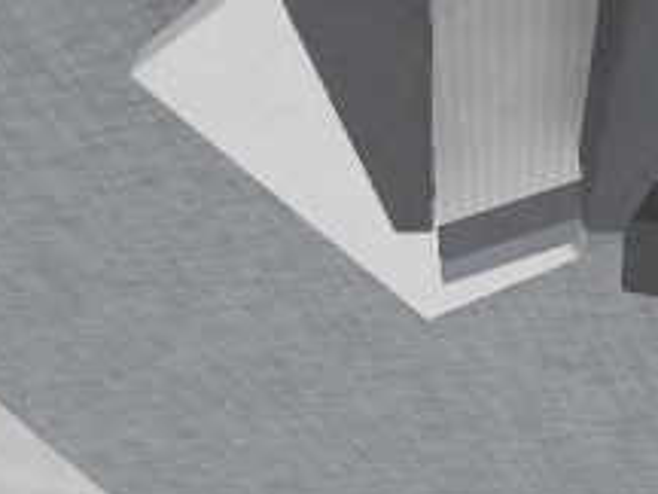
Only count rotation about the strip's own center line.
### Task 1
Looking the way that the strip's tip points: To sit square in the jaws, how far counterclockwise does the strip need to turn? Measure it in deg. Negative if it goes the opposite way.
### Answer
-19
